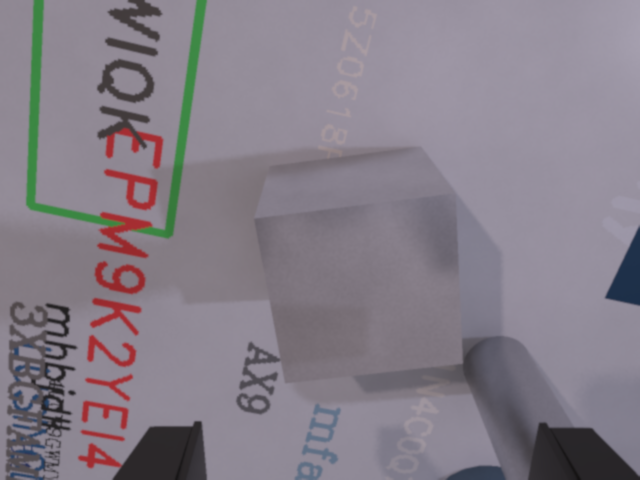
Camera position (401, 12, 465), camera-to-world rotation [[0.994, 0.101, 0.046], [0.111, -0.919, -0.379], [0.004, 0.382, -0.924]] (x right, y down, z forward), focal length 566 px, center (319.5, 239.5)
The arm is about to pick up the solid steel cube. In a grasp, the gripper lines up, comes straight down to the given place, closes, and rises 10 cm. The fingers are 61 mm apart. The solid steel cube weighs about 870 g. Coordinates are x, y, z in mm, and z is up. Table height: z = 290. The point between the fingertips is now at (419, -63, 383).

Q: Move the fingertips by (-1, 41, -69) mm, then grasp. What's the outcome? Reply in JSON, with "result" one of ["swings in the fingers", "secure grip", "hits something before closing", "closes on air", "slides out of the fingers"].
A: {"result": "slides out of the fingers"}

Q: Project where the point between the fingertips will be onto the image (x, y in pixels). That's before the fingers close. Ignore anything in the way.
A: (367, 146)

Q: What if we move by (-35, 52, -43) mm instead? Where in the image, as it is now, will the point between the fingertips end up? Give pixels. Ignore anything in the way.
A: (226, 108)

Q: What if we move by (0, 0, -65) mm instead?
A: (350, 289)

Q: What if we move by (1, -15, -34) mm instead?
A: (351, 399)

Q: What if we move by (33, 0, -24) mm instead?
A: (505, 386)
